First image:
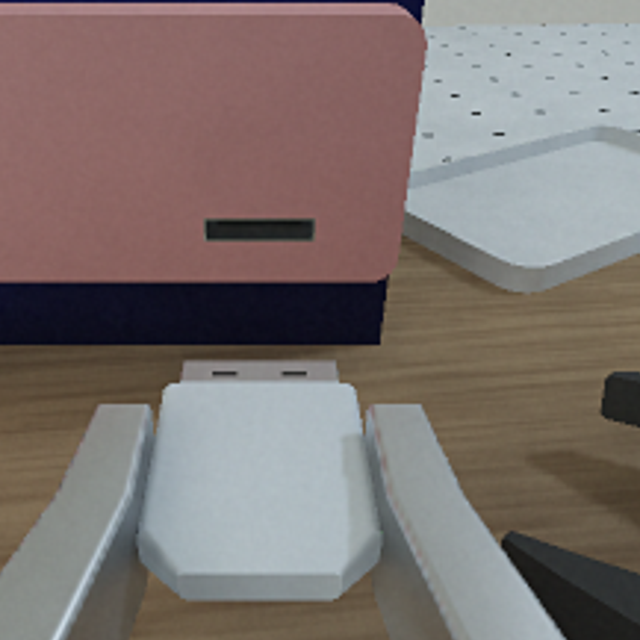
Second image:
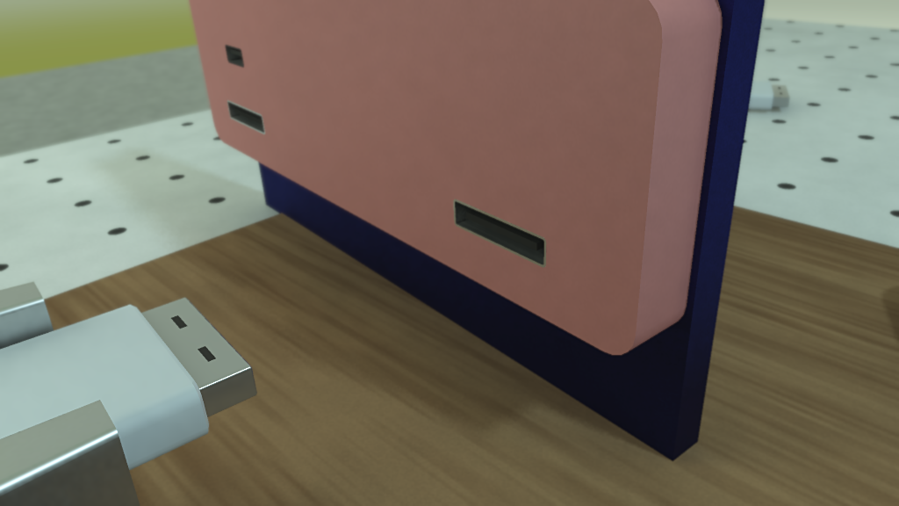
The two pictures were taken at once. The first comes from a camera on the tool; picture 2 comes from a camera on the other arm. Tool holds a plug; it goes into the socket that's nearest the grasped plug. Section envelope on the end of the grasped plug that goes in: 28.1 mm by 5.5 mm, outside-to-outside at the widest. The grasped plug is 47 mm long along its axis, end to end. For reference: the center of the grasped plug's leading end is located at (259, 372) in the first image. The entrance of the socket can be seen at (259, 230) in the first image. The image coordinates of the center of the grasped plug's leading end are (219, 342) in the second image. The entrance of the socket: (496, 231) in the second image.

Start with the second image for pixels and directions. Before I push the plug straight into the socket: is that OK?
Yes. It's lined up and straight, so guide it straight in.
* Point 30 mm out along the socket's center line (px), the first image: (259, 287)
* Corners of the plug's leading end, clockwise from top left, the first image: (183, 360), (335, 360), (333, 384), (185, 383)
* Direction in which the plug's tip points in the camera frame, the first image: [0.00, -0.59, 0.81]
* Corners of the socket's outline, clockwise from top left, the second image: (454, 200), (544, 240), (544, 265), (455, 223)
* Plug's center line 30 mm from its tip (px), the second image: (18, 422)
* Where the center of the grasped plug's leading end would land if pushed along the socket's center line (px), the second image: (496, 231)
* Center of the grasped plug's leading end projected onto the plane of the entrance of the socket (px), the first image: (259, 229)
